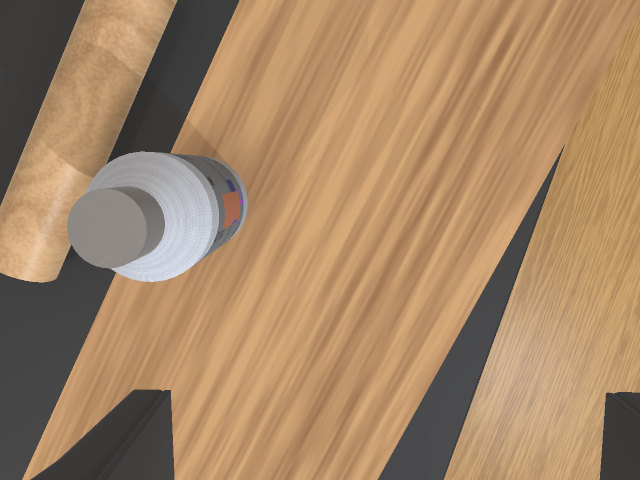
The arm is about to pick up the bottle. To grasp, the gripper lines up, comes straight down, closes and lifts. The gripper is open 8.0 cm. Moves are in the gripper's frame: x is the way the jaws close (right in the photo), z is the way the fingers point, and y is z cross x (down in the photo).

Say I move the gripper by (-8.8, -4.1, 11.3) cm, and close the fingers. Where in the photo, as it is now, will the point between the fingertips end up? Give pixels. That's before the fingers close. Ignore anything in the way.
(131, 197)

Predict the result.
It's held firmly, and lifts cleanly.

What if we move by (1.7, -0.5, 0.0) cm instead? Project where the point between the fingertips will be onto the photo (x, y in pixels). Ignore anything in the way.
(477, 426)

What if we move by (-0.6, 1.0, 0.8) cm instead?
(350, 472)
